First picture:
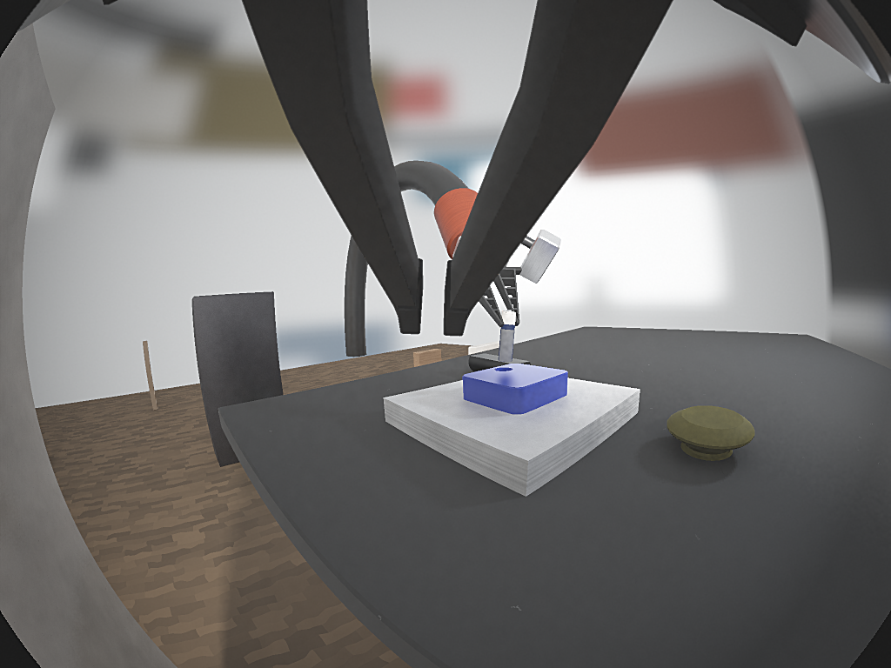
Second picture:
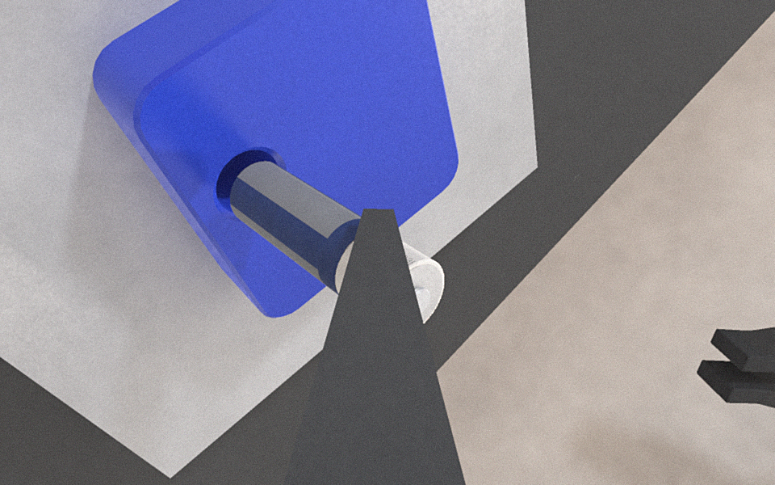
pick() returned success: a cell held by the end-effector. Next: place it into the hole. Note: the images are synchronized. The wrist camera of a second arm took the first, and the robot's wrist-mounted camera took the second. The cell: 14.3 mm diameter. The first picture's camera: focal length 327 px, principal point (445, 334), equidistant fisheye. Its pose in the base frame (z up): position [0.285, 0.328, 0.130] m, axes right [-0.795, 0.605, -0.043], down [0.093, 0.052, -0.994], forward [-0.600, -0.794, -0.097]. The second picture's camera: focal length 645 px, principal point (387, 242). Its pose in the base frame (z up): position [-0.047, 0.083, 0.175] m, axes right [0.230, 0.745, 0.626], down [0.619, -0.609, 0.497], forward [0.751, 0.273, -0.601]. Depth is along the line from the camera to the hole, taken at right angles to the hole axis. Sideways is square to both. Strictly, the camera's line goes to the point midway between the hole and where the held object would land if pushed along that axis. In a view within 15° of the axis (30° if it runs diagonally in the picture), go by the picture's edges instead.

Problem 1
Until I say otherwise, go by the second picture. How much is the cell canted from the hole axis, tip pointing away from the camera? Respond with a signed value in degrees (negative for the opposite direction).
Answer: 4
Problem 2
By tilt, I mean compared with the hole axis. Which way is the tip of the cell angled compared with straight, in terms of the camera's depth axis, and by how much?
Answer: Away from the camera, 4°
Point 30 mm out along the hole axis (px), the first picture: (502, 339)
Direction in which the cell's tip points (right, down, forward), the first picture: [-0.06, 0.99, 0.09]
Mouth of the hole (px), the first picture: (503, 369)
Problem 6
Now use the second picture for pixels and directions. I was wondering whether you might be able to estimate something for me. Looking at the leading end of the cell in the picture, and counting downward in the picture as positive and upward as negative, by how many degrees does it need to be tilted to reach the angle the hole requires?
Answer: -5°
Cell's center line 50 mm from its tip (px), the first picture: (508, 311)
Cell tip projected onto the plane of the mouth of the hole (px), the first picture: (505, 368)
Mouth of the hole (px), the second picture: (251, 184)
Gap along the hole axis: 8 mm
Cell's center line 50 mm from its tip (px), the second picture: (415, 299)
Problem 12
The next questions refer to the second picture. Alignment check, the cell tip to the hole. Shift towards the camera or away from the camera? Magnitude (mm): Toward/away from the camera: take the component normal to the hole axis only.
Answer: Away, 4 mm
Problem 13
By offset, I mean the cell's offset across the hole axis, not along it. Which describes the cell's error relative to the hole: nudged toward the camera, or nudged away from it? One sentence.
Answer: It's nudged toward the camera.
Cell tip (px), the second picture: (258, 192)
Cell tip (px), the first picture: (505, 360)
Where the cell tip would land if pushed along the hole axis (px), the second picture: (240, 176)
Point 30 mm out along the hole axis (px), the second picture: (326, 251)
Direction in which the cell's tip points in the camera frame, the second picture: [-0.65, -0.41, 0.64]
